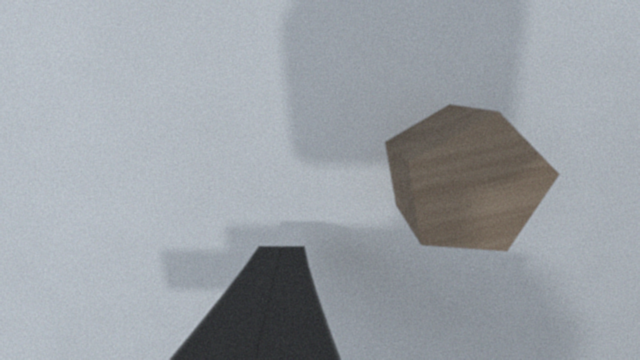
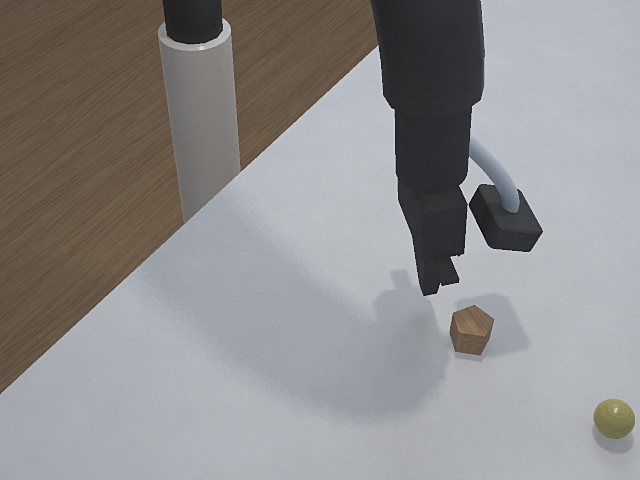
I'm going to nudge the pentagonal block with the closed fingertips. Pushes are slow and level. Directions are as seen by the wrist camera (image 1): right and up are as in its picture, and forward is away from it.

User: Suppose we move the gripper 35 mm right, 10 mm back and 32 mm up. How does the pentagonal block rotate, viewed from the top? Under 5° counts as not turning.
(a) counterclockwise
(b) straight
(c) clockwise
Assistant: c
